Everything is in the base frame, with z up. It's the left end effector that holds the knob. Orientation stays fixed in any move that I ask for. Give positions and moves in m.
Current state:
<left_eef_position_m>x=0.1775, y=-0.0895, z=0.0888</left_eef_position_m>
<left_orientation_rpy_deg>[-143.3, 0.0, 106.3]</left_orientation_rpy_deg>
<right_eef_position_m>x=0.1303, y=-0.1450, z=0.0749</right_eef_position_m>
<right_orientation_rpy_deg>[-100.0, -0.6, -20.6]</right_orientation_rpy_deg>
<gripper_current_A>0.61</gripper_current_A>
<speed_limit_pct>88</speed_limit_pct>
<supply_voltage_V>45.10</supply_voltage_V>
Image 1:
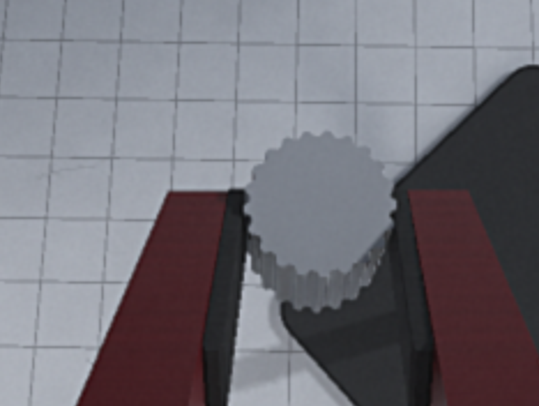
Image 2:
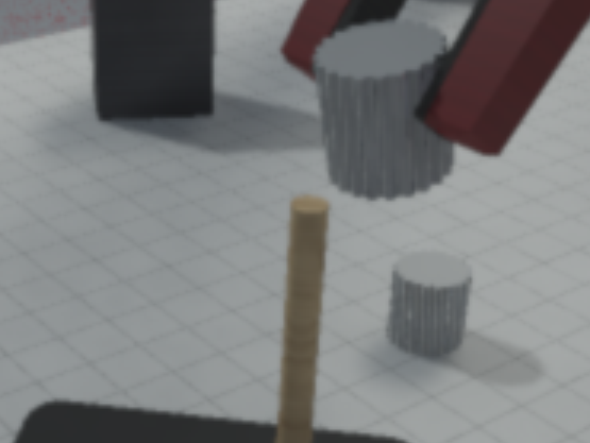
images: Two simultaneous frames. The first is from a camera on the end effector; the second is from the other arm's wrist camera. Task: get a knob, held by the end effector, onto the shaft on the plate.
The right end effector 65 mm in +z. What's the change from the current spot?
x=0.0000, y=0.0000, z=0.0650

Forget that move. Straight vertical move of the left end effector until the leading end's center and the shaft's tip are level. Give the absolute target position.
x=0.1775, y=-0.0895, z=0.0713
